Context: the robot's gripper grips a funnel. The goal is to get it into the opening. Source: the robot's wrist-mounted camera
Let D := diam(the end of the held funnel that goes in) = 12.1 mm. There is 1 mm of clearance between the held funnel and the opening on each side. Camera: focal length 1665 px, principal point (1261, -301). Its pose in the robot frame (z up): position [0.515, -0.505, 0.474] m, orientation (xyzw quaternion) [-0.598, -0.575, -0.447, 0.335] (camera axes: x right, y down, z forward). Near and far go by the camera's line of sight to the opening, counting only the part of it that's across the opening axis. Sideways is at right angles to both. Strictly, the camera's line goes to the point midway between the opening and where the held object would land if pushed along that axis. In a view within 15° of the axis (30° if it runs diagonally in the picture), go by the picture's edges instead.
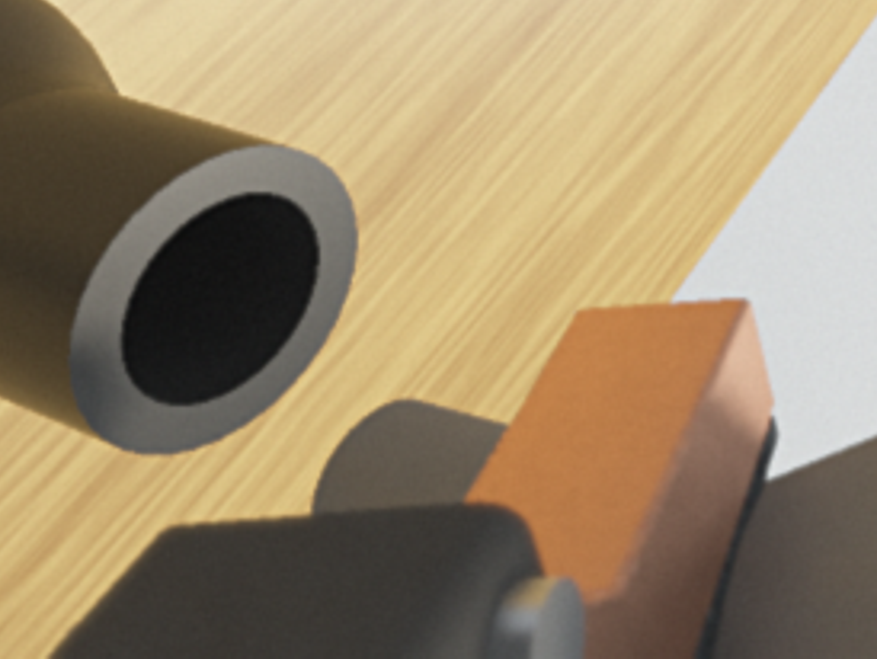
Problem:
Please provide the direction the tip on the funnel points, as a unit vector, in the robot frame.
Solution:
[0.03, 0.01, -1.00]
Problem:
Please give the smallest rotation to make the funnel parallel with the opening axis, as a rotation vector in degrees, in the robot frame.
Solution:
[0, 2, 0]
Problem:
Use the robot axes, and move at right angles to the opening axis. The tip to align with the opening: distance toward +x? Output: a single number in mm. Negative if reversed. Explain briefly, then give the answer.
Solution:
Move toward the bottom of the picture ≈ -6.5 mm, along [0.74, -0.68, 0.00]
Move away from the viewer ≈ -3.3 mm, along [0.68, 0.74, 0.00]
x: -6.5 × 0.74 + -3.3 × 0.68 = -7.1 mm
So: -7.1
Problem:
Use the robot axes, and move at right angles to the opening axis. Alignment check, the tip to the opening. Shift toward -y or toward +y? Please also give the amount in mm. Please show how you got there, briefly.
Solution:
Move toward the bottom of the picture ≈ -6.5 mm, along [0.74, -0.68, 0.00]
Move away from the viewer ≈ -3.3 mm, along [0.68, 0.74, 0.00]
y: -6.5 × -0.68 + -3.3 × 0.74 = 2.0 mm
So: +y, 2.0 mm
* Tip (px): (379, 478)
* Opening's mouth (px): (225, 297)
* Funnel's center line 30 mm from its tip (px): (756, 619)
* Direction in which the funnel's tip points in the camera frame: [-0.92, -0.09, 0.39]
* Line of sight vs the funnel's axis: 47 degrees
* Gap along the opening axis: 16.8 mm
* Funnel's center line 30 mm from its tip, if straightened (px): (759, 630)
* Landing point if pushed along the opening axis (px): (201, 406)
